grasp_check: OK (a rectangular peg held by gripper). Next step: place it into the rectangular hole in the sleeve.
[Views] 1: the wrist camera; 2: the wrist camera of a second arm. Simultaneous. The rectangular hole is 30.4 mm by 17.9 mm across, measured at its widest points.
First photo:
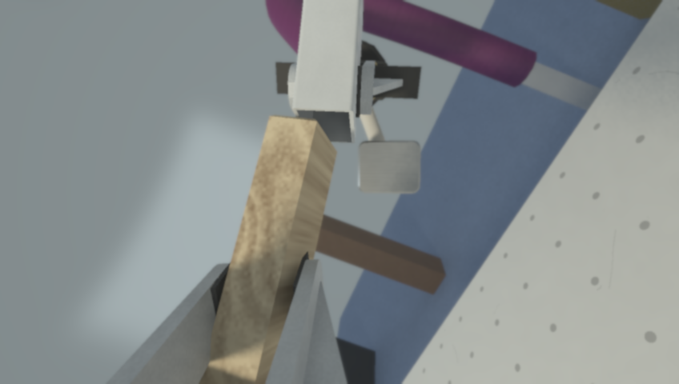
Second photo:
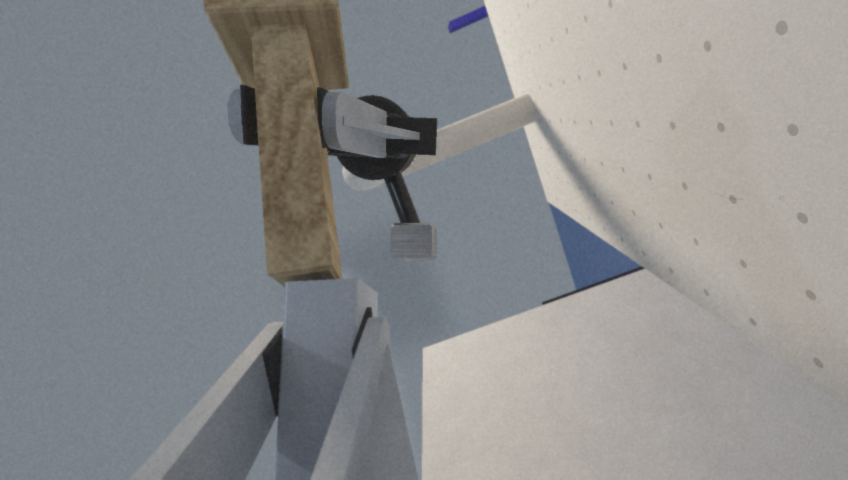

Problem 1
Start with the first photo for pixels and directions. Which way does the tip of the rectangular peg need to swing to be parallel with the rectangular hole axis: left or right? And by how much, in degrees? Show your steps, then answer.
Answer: Tip at [307, 132]
50 mm back along its center line: [276, 261]
If it were straight, that would be at [295, 263]
The difference has a component of 18.9 px left
At about 2.8 px/mm, that's 18.9 / 2.8 = 6.8 mm
Its tail end leans asin(6.8 / 50) = 8° that way, so its tip points right
Answer: left, 8°
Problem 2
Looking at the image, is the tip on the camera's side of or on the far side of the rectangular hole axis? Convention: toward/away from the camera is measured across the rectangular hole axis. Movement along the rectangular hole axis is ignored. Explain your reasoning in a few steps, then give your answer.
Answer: The first photo: tip at [307, 132], rectangular hole at [327, 128]
The second photo: tip at [310, 283], rectangular hole at [336, 288]
Let g be the gap along the axis, d the offset away from the first photo's camera, and s the offset to the right in the first photo
s ≈ -7.4 mm
In the first photo it looks 2.6 mm out along the axis: 0.93 g + 0.37 d + 0.01 s = 2.6
In the second photo it looks -8.1 mm across the axis (right is positive): -0.43 d + 0.9 s = -8.1
Solving: g = 1.5 mm, d = 3.3 mm
Answer: far side
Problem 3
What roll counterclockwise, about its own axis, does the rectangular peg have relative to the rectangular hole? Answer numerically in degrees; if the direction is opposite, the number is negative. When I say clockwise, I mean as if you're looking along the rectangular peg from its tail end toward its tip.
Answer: 9
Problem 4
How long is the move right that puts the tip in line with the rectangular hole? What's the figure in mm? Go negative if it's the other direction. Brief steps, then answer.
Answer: Tip at [307, 132], rectangular hole at [327, 128]
Gap along the axis ≈ 1.6 mm
Pushed straight in, it lands at [307, 128]
Its miss has a component of 19.3 px left
Scale that way ≈ 2.59 px/mm
Offset = 19.3 / 2.59 = 7.5 mm
Answer: 7.5
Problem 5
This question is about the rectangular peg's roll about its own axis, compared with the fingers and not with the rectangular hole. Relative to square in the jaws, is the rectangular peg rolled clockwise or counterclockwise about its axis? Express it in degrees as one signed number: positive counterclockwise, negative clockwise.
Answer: 9
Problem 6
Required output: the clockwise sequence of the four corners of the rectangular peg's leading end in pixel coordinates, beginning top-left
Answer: [275, 114], [315, 119], [334, 147], [301, 143]
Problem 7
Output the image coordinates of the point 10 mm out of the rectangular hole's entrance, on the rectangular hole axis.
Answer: [325, 153]
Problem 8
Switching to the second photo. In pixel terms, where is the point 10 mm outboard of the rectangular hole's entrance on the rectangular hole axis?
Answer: [337, 257]
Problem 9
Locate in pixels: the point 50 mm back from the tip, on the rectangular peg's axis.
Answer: [296, 144]
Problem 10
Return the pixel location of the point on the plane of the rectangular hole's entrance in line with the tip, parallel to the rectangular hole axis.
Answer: [310, 288]
